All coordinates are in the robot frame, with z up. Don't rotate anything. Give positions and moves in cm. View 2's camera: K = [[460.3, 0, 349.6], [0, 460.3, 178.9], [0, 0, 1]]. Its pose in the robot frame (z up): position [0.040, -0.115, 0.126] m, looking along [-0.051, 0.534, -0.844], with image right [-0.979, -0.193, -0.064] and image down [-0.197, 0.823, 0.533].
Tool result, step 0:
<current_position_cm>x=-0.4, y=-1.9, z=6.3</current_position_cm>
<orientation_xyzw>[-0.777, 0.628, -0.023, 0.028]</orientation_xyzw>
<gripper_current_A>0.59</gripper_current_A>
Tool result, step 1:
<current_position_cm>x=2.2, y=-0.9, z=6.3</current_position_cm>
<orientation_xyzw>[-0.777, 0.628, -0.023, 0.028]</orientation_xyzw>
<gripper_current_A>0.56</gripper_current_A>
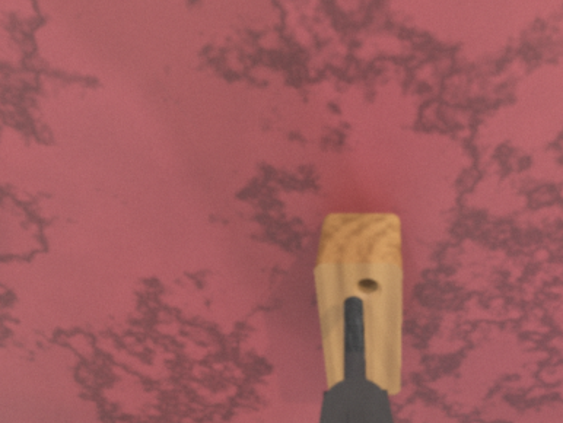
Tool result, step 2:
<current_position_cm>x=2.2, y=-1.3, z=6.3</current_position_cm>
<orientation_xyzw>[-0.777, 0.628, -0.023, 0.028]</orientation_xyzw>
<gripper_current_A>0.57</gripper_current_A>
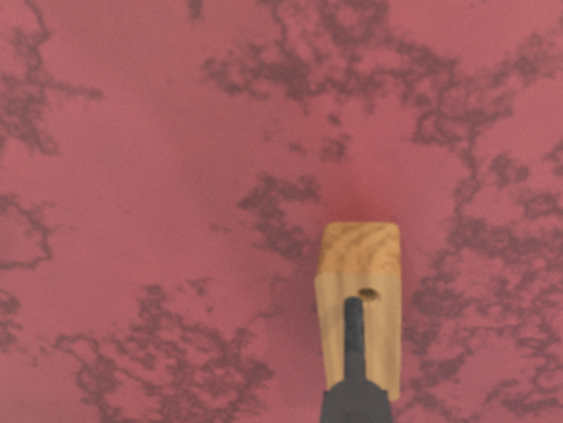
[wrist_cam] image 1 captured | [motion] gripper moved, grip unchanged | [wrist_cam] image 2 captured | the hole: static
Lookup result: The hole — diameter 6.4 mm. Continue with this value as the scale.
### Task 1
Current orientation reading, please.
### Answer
[-0.777, 0.628, -0.023, 0.028]
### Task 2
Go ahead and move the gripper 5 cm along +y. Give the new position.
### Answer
x=2.2, y=3.7, z=6.3
